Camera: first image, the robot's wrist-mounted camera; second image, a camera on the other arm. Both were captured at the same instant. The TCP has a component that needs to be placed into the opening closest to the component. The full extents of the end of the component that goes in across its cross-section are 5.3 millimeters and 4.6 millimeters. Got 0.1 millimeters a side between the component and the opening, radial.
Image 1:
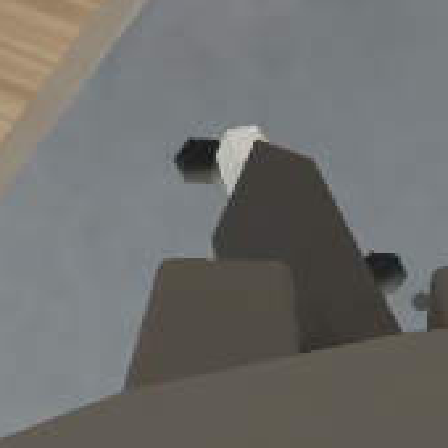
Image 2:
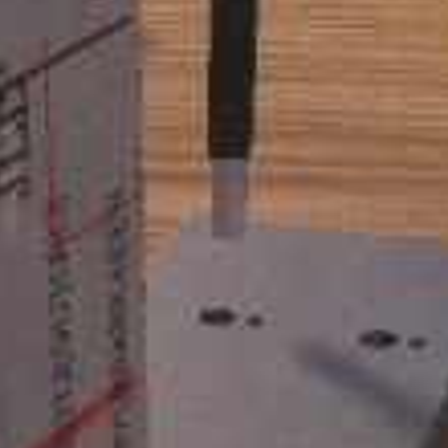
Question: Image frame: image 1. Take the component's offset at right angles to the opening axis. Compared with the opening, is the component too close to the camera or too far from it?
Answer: Too close

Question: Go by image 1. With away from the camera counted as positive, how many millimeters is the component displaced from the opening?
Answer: -4.6 mm

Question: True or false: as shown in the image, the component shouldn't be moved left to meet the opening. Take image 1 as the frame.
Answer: False

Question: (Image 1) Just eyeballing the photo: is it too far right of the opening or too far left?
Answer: It's too far right.

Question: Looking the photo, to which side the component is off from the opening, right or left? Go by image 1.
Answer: Right

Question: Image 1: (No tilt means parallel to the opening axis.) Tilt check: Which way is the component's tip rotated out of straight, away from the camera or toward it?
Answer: The tip is rotated 4° away from the camera.

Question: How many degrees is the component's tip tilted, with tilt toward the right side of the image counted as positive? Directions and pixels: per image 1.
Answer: -3°

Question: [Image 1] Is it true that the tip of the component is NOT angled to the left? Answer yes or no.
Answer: no

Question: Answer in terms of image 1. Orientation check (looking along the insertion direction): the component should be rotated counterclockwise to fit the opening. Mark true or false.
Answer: False

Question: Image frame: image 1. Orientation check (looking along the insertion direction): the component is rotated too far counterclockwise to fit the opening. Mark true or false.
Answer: True
